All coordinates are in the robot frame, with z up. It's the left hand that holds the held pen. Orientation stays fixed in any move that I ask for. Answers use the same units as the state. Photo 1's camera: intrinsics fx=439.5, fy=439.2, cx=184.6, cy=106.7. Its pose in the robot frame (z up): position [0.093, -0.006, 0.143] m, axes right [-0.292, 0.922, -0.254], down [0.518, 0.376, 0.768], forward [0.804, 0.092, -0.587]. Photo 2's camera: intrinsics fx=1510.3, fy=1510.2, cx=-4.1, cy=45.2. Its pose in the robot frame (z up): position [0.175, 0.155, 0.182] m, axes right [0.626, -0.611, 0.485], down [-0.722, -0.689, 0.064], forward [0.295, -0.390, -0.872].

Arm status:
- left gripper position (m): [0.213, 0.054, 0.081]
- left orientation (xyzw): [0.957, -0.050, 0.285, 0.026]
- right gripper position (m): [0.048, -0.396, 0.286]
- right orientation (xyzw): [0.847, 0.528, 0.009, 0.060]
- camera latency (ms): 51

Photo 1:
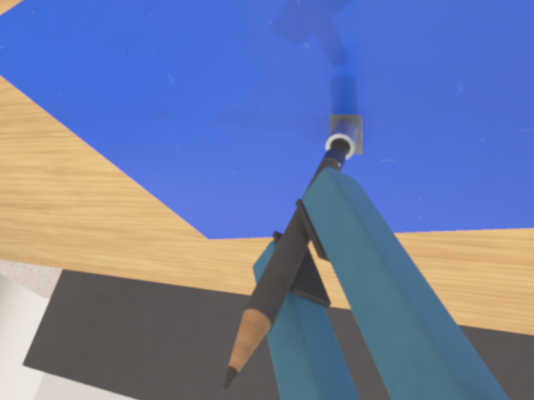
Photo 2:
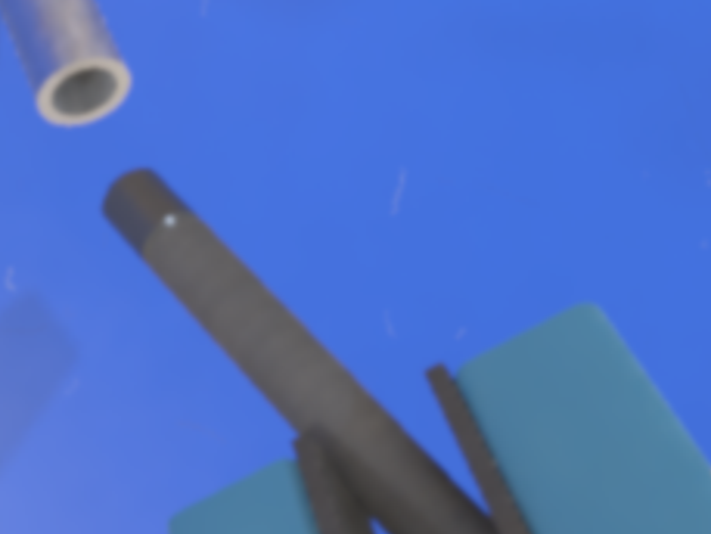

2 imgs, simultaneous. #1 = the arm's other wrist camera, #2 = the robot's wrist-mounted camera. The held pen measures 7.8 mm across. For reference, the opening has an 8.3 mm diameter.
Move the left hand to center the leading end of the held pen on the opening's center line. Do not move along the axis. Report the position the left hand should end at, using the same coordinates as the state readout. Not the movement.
[0.213, 0.055, 0.081]
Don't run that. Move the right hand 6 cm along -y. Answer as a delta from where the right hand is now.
[0.000, -0.060, 0.000]
